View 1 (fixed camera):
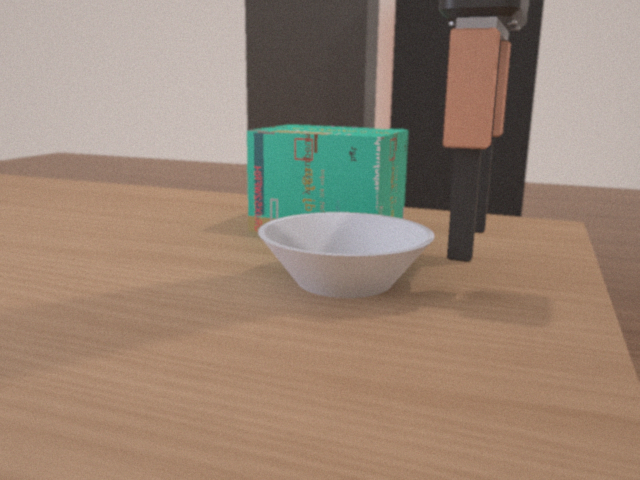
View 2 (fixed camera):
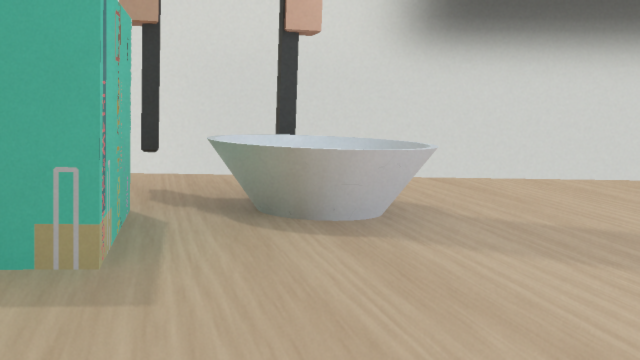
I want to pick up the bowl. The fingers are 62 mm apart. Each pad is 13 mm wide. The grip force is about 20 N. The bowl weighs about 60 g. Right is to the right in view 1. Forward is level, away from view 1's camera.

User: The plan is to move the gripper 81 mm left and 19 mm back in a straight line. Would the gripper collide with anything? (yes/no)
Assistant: yes
